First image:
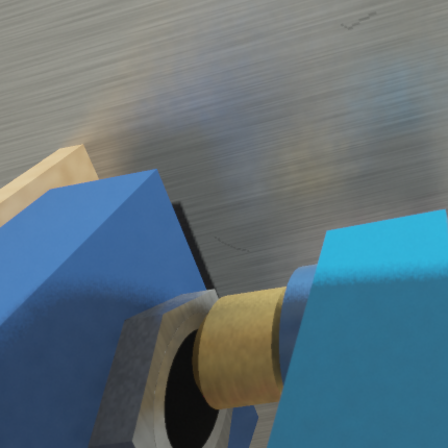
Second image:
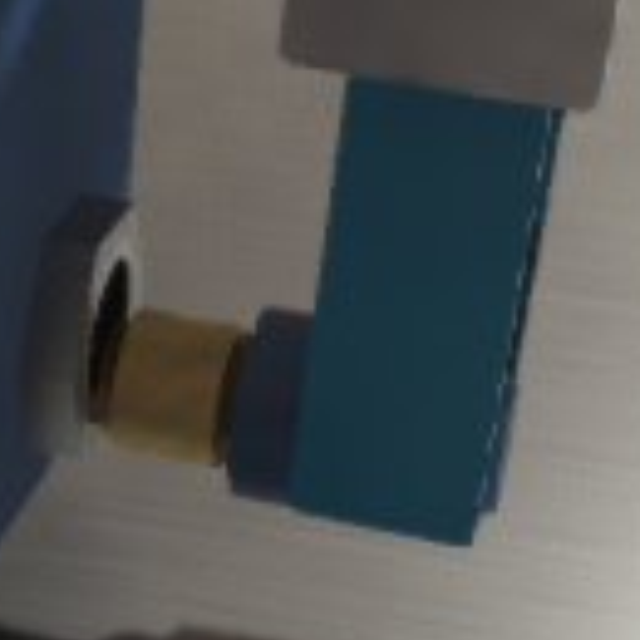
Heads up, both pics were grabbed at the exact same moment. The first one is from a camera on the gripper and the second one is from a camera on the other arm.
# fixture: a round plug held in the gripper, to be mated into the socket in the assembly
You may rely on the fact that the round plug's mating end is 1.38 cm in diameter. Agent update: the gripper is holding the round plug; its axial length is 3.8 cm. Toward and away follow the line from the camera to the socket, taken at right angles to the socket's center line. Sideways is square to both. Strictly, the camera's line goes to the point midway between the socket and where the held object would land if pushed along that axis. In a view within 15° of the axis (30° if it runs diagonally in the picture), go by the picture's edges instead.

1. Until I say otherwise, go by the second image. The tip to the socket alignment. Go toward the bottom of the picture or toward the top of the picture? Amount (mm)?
Up, 4.1 mm

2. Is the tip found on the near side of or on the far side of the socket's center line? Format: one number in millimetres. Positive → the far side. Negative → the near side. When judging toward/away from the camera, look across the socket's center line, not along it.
2.9

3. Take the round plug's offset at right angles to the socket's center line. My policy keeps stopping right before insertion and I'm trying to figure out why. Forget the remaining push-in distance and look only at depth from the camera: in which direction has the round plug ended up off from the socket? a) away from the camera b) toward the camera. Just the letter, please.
a

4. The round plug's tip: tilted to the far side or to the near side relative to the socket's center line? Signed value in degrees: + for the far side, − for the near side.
1

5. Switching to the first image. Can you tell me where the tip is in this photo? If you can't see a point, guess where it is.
(211, 351)

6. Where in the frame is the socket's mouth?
(196, 388)

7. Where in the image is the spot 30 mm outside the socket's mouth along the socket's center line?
(416, 357)

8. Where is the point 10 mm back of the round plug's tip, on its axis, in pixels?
(278, 342)

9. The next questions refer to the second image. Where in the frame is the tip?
(110, 374)

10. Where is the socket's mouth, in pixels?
(109, 330)

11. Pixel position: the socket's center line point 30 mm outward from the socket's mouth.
(424, 387)

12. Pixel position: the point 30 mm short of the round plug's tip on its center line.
(420, 433)

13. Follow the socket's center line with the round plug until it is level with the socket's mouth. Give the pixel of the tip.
(108, 373)

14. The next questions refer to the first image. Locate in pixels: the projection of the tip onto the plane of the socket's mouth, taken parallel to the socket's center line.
(209, 351)
